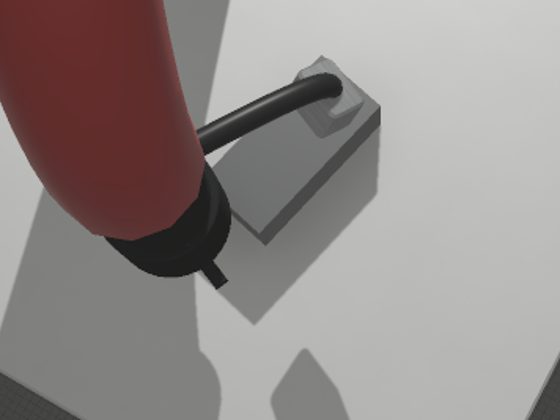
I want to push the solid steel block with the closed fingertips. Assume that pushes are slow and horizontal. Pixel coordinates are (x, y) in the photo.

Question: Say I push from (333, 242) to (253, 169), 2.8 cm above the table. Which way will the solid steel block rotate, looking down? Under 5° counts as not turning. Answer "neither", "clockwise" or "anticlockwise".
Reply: clockwise
